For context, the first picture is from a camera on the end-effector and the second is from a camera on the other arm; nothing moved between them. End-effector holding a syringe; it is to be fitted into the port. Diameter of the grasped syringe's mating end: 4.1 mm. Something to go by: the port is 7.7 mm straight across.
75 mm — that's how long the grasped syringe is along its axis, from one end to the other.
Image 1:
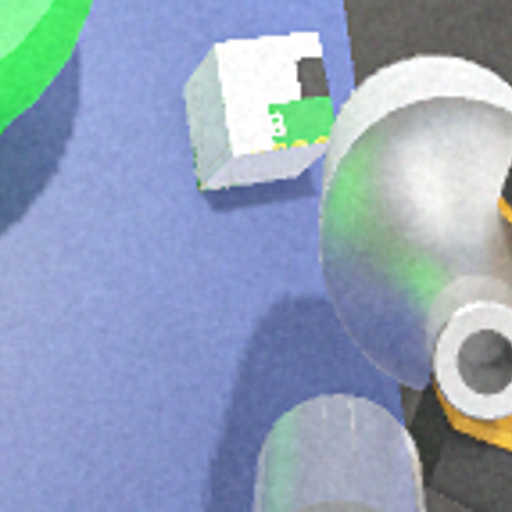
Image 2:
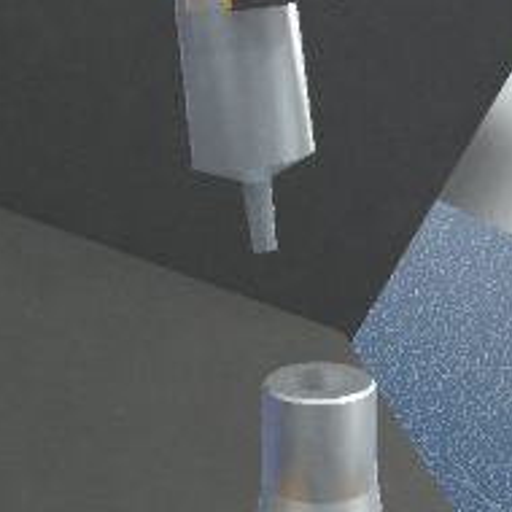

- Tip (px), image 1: (338, 407)
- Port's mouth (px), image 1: (487, 362)
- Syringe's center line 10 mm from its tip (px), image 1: (338, 460)
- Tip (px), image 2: (264, 249)
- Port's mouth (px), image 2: (319, 380)
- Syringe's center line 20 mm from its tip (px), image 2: (248, 108)
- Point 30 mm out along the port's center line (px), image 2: (318, 130)
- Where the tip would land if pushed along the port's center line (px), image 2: (264, 338)
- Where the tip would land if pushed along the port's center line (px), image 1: (339, 366)
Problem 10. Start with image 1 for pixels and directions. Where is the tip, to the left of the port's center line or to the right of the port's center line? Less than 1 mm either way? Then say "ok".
Left
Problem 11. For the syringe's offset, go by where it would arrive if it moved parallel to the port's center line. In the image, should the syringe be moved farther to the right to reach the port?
Yes
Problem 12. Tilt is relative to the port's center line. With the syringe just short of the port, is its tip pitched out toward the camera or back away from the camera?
Out toward the camera
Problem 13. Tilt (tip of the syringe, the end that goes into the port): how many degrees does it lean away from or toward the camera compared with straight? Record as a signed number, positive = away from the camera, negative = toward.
-8.1°
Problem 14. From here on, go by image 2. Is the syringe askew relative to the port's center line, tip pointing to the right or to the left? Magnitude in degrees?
7.3° right
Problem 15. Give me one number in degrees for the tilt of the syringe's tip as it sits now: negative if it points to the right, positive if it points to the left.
-7.3°
